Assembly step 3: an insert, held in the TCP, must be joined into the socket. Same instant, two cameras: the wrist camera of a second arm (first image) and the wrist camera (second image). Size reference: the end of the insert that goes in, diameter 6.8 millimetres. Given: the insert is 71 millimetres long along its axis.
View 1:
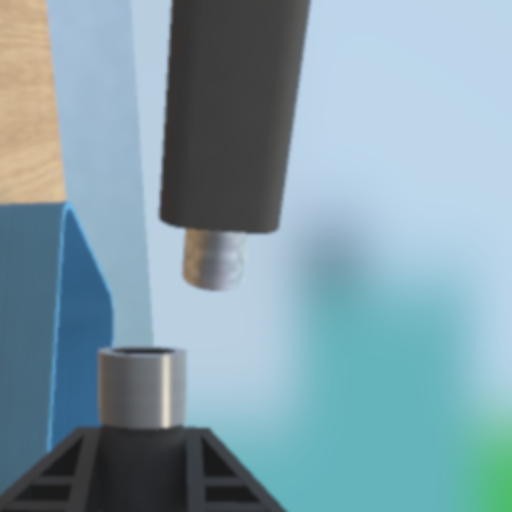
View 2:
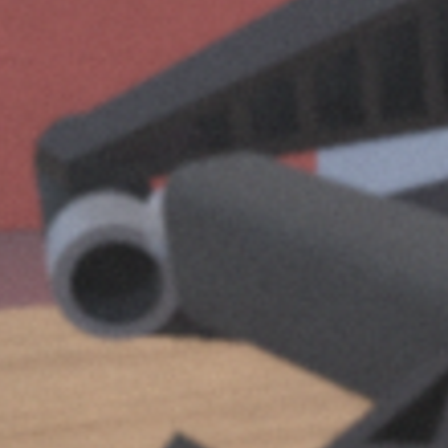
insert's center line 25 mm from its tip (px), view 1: (237, 28)
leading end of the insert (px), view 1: (212, 278)
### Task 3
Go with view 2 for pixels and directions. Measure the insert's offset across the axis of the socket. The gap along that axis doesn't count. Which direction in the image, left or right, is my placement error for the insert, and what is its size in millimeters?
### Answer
Right, 6.4 mm
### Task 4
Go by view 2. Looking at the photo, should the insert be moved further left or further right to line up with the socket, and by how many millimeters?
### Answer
Further left, 6.4 mm
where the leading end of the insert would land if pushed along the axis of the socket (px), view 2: (171, 187)
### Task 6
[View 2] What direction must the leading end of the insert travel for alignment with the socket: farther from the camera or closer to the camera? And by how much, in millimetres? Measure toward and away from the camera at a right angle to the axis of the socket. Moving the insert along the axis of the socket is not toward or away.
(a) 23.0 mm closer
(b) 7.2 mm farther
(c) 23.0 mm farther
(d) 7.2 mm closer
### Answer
b
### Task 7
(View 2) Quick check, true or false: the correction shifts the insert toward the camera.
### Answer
False
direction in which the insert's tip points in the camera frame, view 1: [-0.08, 0.80, 0.59]
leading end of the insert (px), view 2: (182, 219)
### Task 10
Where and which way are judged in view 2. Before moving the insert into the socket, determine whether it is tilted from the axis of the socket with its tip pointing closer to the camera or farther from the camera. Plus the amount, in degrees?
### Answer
farther, 1°
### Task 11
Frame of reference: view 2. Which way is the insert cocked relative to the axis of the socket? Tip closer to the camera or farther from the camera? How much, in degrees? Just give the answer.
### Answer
farther, 1°
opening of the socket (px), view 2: (117, 283)
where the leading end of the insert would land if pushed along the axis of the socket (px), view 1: (210, 357)
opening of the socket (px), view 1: (142, 350)
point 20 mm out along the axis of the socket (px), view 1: (142, 171)
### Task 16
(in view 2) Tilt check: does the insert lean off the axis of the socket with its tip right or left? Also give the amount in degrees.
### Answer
left, 22°
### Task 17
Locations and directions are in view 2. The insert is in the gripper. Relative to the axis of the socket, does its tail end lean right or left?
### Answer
right
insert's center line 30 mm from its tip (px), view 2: (388, 301)
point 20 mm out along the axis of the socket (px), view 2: (138, 374)
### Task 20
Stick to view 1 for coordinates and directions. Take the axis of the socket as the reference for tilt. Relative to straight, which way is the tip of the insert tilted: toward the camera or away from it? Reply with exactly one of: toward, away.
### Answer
away
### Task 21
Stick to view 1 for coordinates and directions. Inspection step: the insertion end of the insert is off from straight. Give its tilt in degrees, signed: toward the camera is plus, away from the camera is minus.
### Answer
-22°
